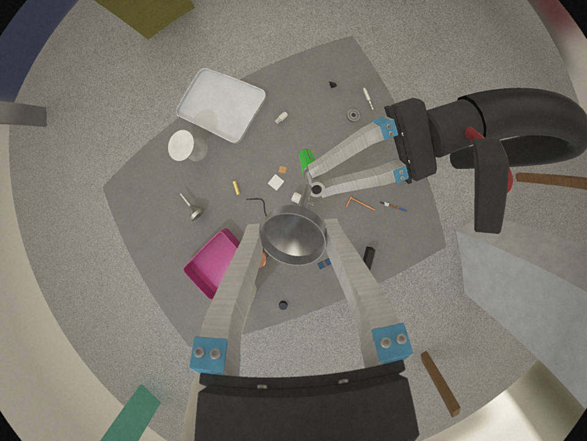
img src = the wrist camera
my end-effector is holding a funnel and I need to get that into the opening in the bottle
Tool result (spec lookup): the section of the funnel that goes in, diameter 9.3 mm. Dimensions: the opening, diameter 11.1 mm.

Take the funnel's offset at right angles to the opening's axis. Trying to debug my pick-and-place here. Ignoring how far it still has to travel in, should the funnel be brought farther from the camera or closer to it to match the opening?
Farther

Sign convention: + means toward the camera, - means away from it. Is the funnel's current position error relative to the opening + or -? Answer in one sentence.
The error is +.

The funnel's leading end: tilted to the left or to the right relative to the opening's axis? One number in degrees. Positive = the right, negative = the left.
13

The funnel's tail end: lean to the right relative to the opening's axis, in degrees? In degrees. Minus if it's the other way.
-13

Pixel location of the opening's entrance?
[316, 189]

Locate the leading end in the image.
[308, 187]

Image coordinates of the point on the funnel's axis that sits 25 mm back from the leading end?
[304, 199]

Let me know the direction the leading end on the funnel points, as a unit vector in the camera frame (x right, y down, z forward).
[0.19, -0.58, 0.79]

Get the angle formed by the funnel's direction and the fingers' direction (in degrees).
14

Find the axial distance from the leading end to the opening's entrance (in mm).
3
